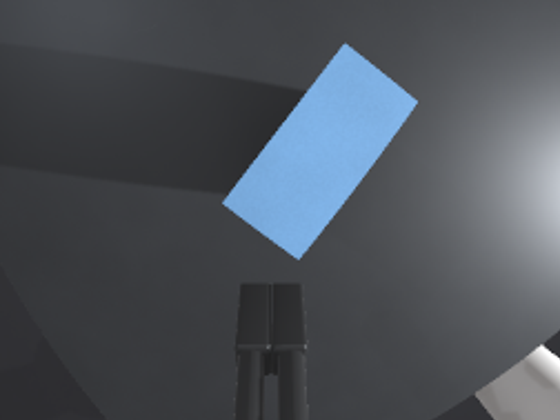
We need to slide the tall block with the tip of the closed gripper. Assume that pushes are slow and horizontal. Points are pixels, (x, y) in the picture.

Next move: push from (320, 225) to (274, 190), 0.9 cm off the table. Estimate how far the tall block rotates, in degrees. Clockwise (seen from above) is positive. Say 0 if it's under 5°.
28
